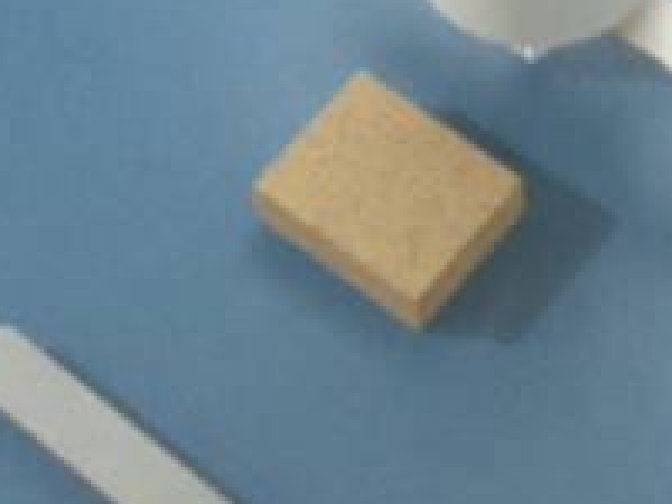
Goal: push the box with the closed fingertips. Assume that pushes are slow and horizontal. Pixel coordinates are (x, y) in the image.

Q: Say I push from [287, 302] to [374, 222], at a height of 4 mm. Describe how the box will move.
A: It slides along with almost no turn.
